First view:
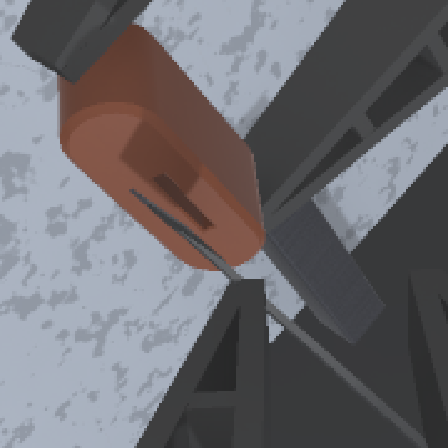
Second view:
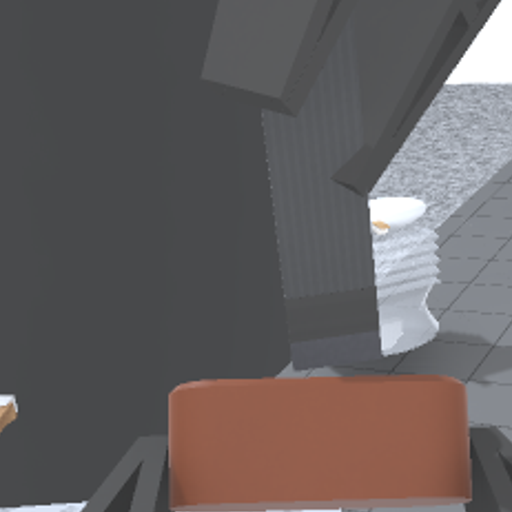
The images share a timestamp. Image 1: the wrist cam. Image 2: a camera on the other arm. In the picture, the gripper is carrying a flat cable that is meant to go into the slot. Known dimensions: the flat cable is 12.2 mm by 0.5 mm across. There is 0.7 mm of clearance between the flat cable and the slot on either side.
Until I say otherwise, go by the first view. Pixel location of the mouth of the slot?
(184, 204)

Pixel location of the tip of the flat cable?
(157, 207)

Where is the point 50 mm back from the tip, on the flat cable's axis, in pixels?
(412, 435)

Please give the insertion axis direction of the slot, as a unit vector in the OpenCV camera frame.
[-0.16, -0.82, 0.55]

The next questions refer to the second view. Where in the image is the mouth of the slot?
(304, 384)

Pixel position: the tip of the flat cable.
(337, 364)

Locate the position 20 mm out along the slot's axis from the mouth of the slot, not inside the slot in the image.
(300, 239)

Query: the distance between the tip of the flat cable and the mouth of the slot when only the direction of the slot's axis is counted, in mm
3.0 mm

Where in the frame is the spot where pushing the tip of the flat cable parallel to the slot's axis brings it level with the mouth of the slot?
(338, 386)

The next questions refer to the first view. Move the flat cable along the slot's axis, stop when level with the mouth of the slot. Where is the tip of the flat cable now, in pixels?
(156, 190)

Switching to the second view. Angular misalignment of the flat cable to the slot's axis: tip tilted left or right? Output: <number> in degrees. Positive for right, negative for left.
4

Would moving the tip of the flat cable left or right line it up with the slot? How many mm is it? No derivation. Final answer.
left, 4.6 mm

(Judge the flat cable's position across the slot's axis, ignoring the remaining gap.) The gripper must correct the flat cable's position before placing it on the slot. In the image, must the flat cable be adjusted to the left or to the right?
To the left

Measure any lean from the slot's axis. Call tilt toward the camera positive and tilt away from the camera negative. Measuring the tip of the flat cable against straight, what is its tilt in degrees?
-33°

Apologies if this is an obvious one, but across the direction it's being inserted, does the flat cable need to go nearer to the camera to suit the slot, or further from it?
nearer

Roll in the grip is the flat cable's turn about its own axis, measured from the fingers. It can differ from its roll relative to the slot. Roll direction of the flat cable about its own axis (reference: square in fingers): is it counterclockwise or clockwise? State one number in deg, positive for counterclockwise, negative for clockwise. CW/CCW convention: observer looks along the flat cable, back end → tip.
33

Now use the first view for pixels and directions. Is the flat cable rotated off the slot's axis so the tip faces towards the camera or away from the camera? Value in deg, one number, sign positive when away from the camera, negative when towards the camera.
12

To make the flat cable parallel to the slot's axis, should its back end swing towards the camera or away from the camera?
away
